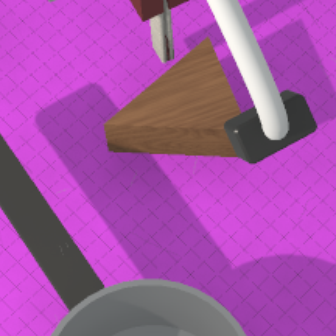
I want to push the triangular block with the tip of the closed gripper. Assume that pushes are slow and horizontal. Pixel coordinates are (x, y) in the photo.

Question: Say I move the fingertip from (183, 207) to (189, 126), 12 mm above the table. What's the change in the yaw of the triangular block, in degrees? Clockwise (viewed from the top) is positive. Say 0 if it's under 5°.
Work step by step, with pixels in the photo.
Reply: In the photo, it goes mostly up.
The center of mass is at (188, 110). Projected to the push's height, it's at (188, 115).
The push's line passes through the center of mass.
Pushing up, through the center of mass, slides it with almost no turn.
Answer: 0
